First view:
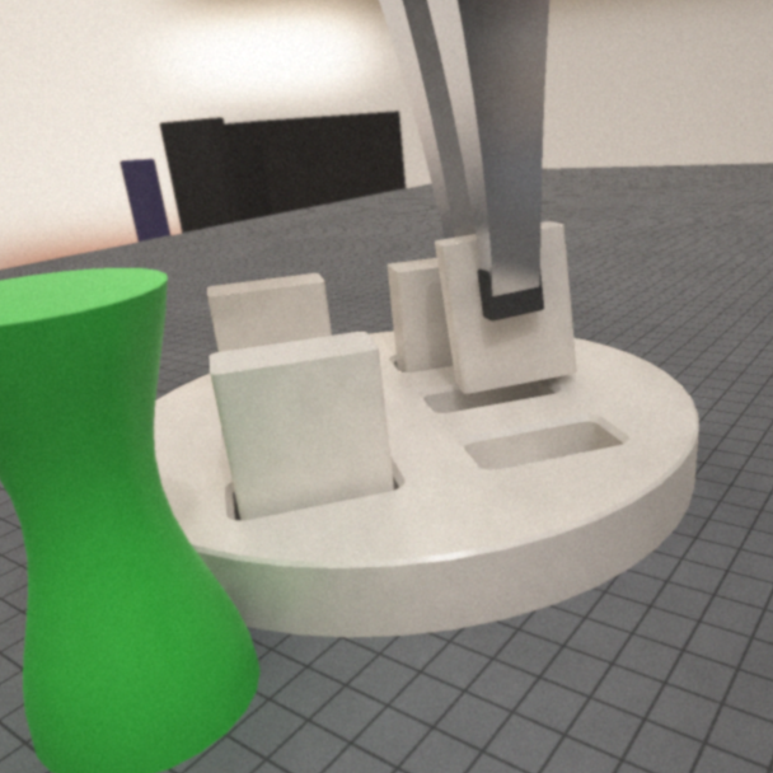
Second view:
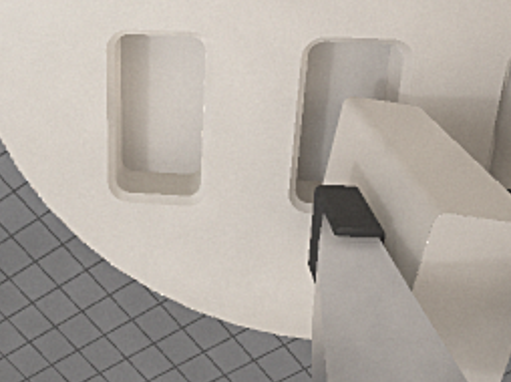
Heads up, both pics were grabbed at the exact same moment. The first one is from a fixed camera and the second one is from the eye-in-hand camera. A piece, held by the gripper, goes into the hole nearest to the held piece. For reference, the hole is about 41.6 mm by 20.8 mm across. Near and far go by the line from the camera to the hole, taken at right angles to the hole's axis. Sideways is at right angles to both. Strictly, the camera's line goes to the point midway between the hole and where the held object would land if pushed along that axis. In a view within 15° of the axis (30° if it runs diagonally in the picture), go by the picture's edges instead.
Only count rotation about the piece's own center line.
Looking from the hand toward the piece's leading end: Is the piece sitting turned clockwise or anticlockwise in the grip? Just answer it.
Clockwise
